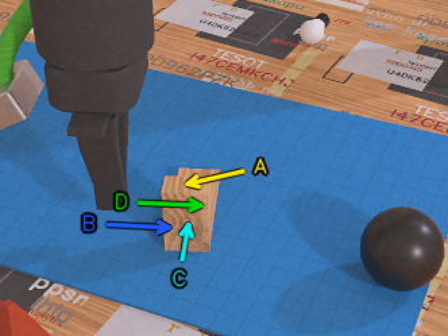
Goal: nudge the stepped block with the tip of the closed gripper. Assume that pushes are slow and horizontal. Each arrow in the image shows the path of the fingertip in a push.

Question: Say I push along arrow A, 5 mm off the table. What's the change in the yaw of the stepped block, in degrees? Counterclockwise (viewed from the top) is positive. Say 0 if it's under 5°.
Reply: 34
